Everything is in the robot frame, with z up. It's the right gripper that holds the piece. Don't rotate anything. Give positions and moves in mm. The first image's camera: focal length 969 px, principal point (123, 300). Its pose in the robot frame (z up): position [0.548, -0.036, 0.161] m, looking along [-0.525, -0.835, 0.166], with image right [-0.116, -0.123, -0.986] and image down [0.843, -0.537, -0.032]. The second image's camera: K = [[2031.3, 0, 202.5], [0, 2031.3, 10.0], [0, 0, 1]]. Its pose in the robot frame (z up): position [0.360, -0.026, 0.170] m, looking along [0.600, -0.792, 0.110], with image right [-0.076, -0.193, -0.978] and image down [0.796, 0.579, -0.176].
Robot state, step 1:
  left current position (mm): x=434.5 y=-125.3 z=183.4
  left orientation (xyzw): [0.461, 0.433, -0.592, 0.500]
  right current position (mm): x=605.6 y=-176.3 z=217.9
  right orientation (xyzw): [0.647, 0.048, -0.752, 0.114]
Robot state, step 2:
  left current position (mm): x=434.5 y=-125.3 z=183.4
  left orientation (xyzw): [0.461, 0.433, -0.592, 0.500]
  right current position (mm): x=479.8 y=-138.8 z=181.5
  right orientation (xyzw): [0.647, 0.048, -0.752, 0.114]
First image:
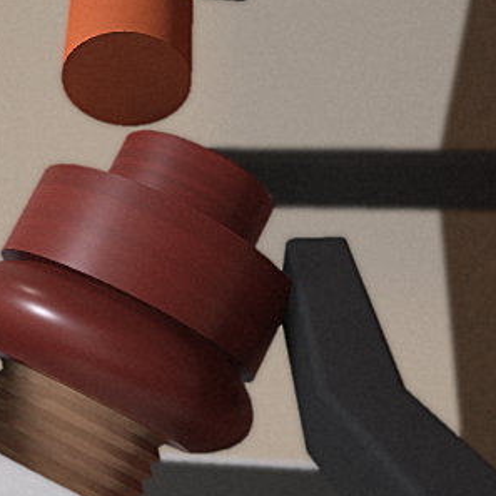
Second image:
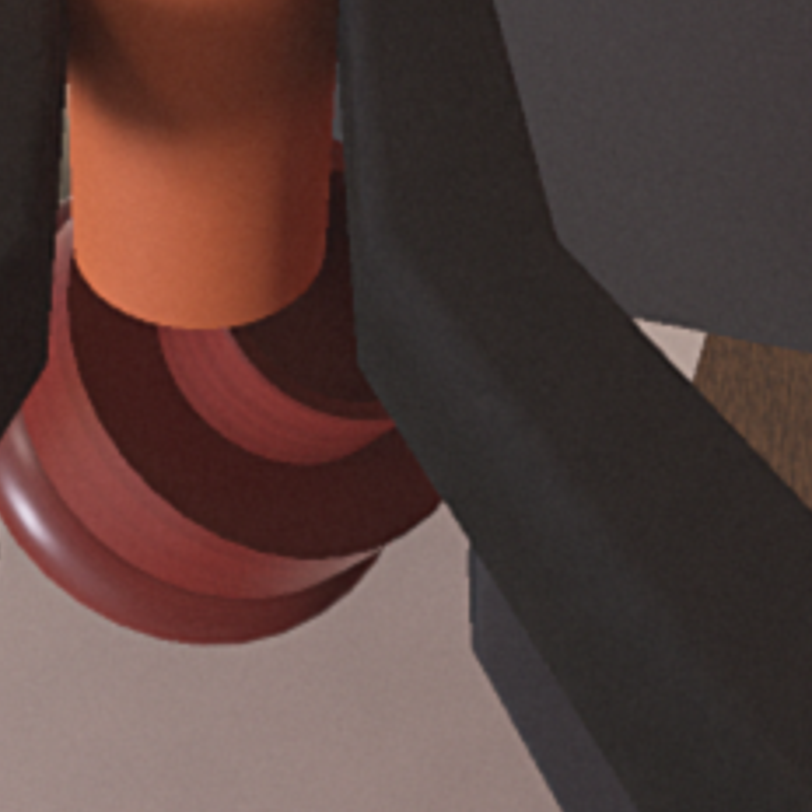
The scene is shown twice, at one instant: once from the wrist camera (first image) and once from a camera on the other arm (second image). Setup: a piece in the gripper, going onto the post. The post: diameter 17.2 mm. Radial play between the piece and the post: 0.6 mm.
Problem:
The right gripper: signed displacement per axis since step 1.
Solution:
x=-125.8 y=37.5 z=-36.4
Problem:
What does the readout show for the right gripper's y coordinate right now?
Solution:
-138.8
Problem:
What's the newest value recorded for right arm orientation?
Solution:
[0.647, 0.048, -0.752, 0.114]
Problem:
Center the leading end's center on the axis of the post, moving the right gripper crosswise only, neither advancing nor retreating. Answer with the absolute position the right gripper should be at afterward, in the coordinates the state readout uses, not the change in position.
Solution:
x=480.4 y=-131.0 z=190.7
